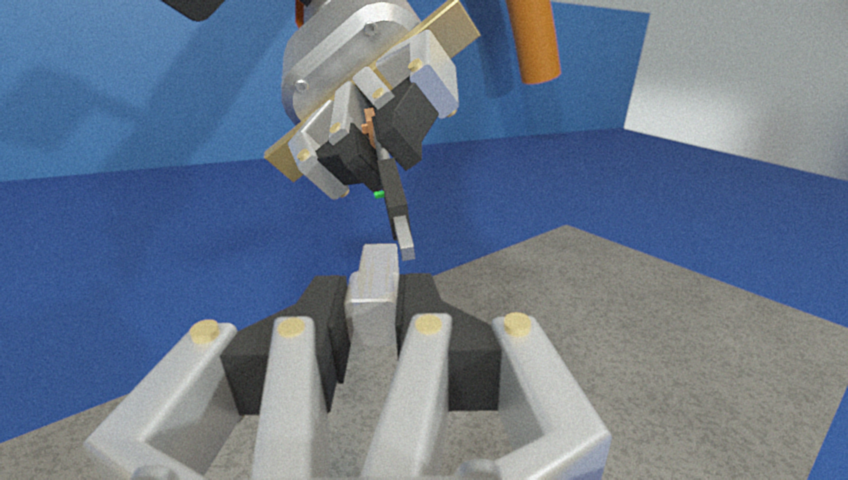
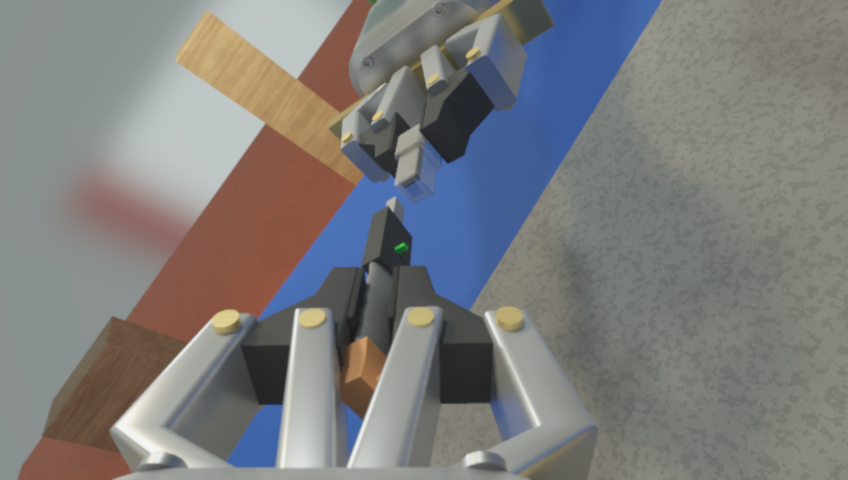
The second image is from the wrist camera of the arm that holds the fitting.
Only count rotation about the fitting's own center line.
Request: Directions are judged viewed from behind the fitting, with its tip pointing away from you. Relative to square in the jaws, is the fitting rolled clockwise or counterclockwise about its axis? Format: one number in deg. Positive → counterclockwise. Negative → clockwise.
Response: 31
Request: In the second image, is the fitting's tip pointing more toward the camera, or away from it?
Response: away
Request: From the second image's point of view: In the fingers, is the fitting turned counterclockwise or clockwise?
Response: counterclockwise
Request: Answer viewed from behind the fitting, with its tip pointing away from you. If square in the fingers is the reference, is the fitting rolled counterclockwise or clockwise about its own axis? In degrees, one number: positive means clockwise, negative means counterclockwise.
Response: -31
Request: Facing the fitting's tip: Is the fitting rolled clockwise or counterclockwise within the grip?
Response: clockwise
